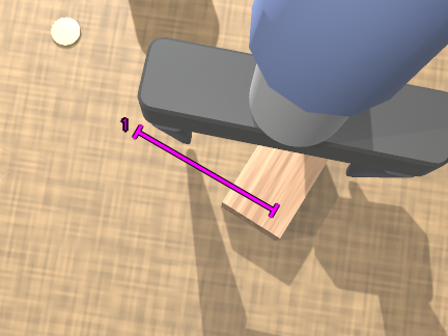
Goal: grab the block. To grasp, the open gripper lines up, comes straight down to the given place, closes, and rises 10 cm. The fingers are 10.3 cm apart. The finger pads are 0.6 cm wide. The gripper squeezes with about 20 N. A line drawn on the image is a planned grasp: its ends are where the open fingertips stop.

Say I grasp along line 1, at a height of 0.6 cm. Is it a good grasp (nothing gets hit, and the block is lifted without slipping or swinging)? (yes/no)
no
